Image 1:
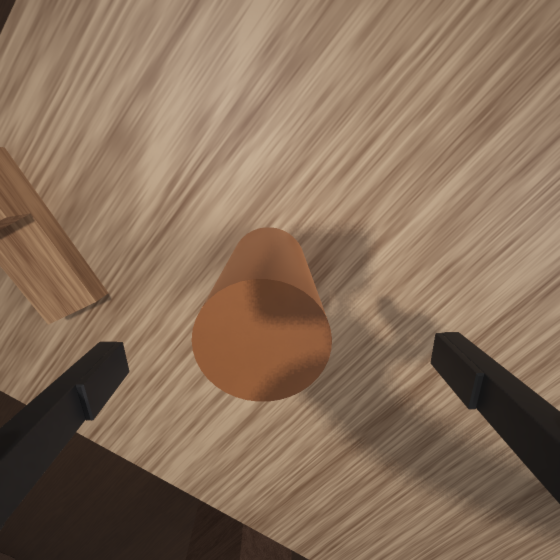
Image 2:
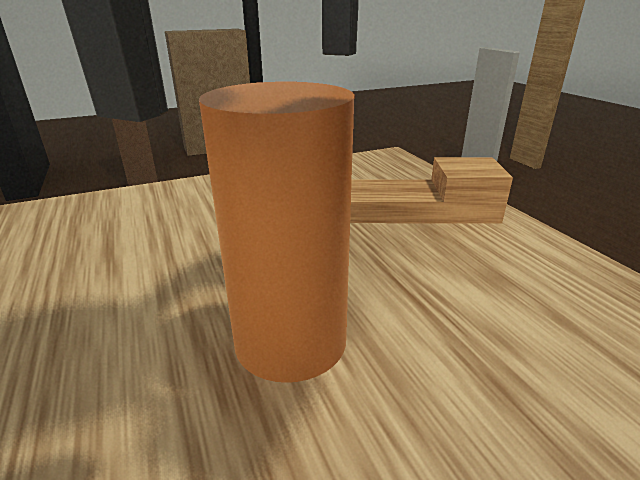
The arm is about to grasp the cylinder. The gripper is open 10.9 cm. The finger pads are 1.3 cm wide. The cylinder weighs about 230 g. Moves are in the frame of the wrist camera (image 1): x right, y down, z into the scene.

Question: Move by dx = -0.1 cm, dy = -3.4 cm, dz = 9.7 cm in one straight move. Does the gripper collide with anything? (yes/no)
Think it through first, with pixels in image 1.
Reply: Path of the gripper's tip: [280, 352] to [277, 268]
Height above the table: 12.2 cm to 1.9 cm
Nothing is in the way.
Answer: no

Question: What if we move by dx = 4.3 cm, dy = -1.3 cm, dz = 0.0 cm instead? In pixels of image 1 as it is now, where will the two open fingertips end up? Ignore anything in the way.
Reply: [248, 319] and [553, 310]
